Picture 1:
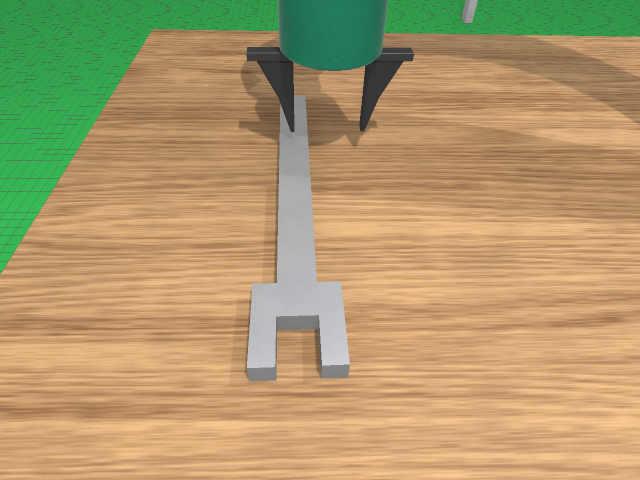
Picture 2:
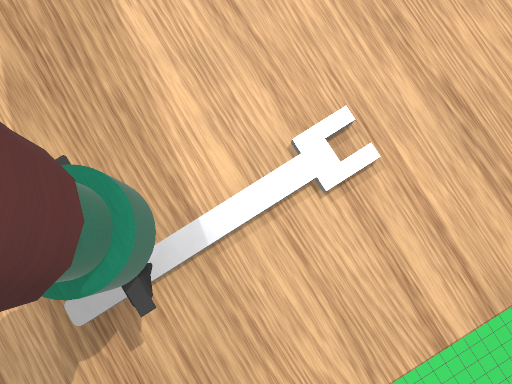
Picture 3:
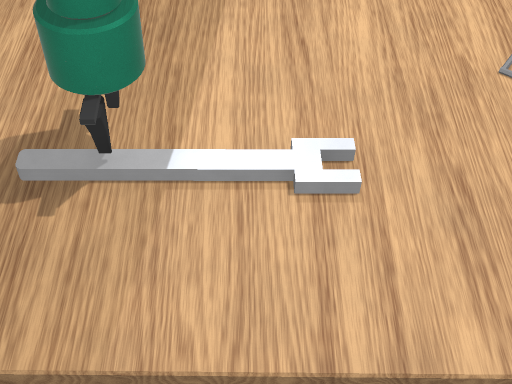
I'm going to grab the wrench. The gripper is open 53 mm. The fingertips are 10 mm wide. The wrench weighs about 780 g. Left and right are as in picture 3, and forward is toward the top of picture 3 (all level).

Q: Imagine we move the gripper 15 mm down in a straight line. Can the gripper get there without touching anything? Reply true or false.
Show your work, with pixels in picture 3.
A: Path of the gripper's tip: (109, 129) to (112, 142)
Height above the table: 22 mm to 7 mm
After 8 mm, a finger hits the wrench at (101, 160).
Answer: false
